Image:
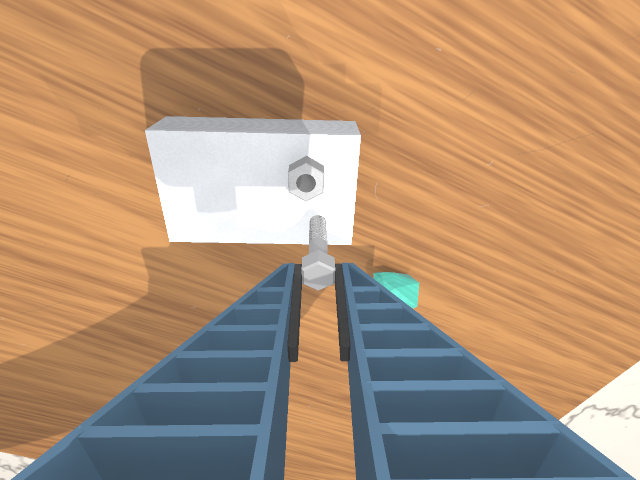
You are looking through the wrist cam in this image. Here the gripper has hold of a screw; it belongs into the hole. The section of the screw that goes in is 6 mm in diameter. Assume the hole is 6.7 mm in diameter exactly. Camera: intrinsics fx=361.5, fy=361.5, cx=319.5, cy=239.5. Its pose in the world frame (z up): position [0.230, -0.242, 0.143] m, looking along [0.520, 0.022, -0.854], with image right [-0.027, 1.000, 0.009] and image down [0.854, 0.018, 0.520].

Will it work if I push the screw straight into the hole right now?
Not yet. Swing the screw's rear end 3 degrees toward the viewer, pivoting on its leading end. Move the screw 4.4 mm to the left and 12.9 mm toward the viewer. Then push it straight in.

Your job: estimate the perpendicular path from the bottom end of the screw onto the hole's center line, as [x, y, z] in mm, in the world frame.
[-12.9, -4.3, 0.0]

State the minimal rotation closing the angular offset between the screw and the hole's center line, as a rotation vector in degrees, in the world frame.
[0, -3, 0]

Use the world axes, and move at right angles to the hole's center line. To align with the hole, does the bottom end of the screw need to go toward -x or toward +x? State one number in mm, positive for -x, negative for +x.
12.9

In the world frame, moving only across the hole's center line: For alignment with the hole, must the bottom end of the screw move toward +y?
no

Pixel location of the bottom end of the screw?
(317, 221)

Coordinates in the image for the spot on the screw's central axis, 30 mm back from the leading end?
(318, 277)

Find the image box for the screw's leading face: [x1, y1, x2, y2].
[309, 214, 326, 228]

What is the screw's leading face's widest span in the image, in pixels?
17 px

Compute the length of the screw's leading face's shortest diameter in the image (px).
14 px

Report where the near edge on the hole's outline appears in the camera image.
(306, 173)

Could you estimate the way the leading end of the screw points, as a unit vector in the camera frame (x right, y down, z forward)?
[-0.01, -0.56, 0.83]

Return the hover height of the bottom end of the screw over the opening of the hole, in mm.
3.3 mm

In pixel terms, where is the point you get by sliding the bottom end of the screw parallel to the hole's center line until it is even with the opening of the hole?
(317, 217)

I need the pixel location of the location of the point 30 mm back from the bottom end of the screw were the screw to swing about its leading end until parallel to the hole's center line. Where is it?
(318, 273)
